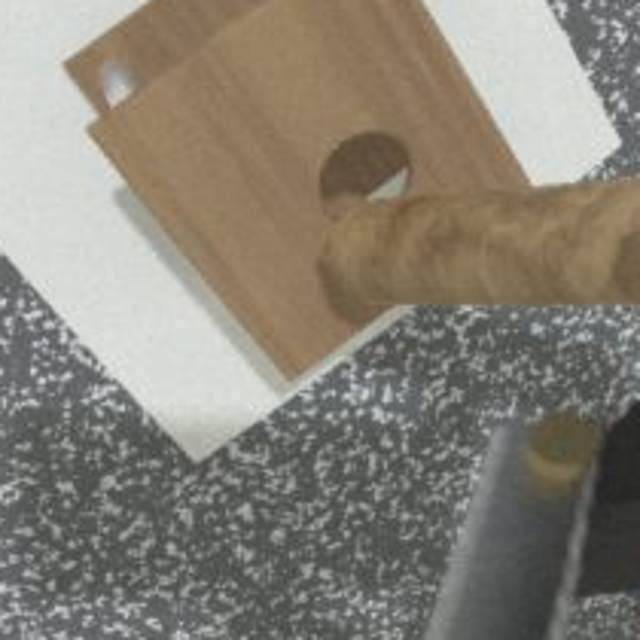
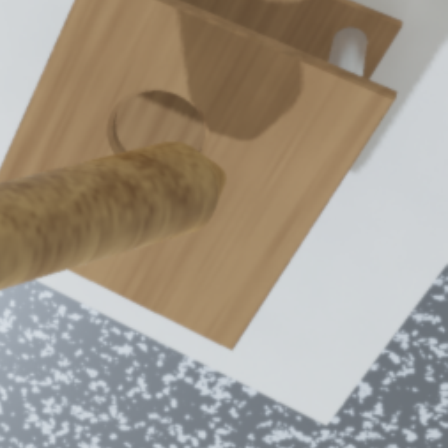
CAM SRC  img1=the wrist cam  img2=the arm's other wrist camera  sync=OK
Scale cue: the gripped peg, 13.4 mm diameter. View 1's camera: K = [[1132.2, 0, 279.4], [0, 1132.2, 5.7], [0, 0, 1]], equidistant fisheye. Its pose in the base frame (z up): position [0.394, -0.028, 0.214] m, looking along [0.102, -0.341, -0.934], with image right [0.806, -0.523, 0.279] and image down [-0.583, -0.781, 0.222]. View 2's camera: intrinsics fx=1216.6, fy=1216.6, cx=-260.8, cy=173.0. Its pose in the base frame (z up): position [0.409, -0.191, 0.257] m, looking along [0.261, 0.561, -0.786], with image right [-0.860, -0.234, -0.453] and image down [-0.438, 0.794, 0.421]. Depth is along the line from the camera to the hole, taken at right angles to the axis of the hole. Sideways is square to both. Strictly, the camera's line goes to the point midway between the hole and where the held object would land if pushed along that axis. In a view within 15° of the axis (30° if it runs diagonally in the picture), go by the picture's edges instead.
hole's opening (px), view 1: (368, 182)
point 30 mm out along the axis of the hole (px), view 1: (459, 275)
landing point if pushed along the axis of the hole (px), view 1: (314, 230)
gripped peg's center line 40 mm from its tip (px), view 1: (579, 244)
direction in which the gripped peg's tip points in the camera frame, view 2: [0.85, -0.18, 0.49]
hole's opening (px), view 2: (157, 133)
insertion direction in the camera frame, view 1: [-0.28, -0.22, 0.93]
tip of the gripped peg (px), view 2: (215, 177)
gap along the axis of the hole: 7 mm
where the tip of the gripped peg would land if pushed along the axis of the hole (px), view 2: (222, 156)
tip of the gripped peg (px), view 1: (332, 252)
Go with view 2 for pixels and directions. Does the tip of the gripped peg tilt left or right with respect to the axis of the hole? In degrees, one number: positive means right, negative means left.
32
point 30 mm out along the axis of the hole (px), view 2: (116, 222)
